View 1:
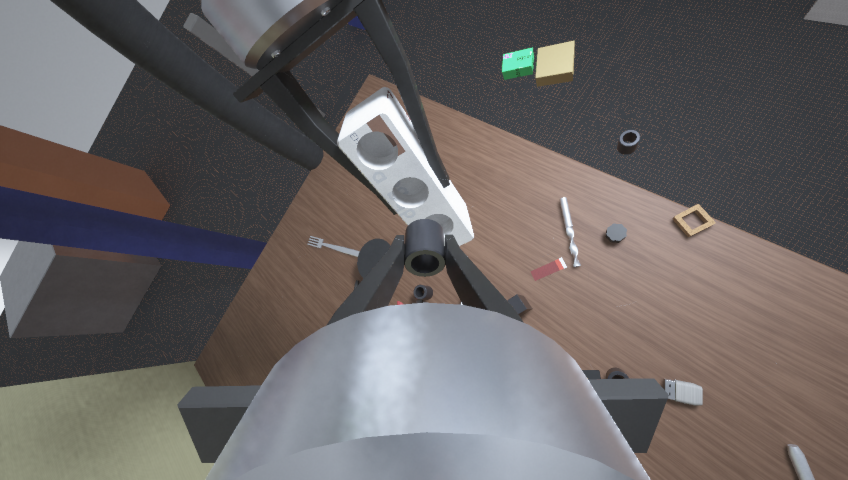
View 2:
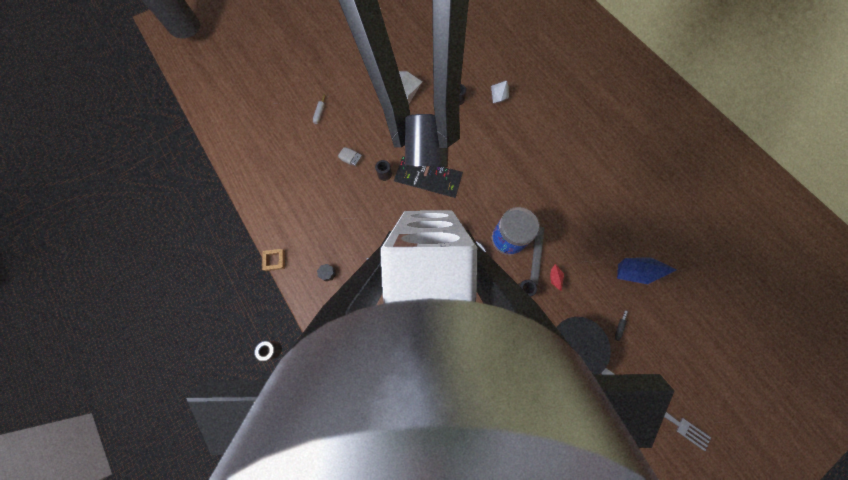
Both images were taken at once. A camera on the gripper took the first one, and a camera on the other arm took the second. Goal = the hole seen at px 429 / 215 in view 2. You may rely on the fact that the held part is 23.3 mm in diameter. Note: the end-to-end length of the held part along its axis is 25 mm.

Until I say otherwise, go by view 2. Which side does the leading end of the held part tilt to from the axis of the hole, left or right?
left
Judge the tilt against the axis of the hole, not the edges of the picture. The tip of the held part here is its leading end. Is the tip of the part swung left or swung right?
It's swung left.
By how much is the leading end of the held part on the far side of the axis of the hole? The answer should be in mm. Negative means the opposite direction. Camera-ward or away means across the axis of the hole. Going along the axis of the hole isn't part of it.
-23.5
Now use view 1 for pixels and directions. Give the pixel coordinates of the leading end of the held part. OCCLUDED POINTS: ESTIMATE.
[424, 233]
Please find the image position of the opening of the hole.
[437, 226]
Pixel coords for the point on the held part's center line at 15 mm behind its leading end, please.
[424, 251]
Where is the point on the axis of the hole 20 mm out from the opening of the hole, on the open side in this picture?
[439, 245]
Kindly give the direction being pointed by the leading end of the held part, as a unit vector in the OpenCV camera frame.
[-0.03, -0.69, 0.72]
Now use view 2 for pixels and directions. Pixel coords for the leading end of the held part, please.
[426, 166]
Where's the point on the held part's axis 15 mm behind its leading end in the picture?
[427, 137]
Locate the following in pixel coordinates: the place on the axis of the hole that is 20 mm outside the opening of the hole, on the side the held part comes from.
[429, 183]
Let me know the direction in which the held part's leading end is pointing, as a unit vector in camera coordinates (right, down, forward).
[-0.03, 0.97, 0.22]
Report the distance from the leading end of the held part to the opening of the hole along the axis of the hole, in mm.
30.0
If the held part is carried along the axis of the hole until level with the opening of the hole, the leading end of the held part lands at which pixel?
[427, 220]
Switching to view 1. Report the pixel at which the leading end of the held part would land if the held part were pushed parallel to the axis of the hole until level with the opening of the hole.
[421, 204]
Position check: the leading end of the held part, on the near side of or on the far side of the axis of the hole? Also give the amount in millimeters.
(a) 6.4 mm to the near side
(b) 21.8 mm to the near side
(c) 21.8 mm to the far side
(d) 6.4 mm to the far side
b
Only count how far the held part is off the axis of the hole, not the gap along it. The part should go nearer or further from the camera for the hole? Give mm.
Further, 21.8 mm.
